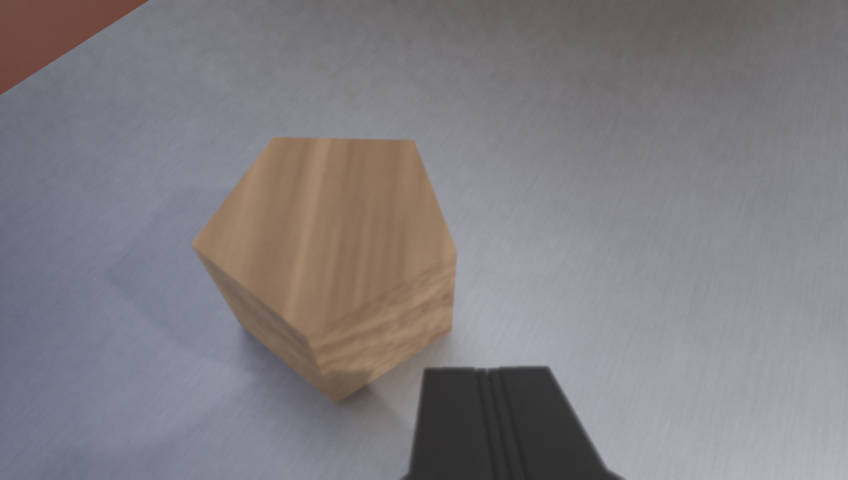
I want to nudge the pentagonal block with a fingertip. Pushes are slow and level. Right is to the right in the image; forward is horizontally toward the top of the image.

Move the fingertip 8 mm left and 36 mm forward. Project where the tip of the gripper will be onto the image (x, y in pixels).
[437, 245]

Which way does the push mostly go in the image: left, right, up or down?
up

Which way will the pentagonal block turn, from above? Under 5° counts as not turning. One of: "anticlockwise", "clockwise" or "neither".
anticlockwise
